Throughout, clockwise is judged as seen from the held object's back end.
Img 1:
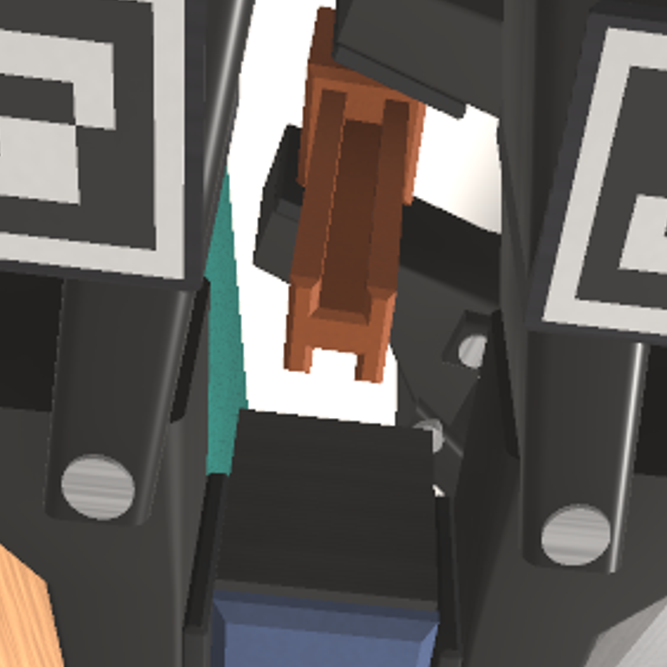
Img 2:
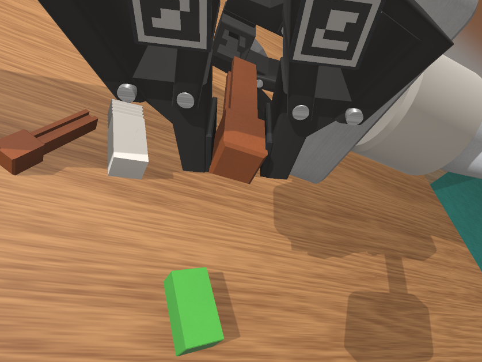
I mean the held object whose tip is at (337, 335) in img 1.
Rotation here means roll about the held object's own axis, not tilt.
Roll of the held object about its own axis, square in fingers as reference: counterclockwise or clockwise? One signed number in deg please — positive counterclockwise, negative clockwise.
-16

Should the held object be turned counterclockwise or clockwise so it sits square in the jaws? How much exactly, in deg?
16° counterclockwise
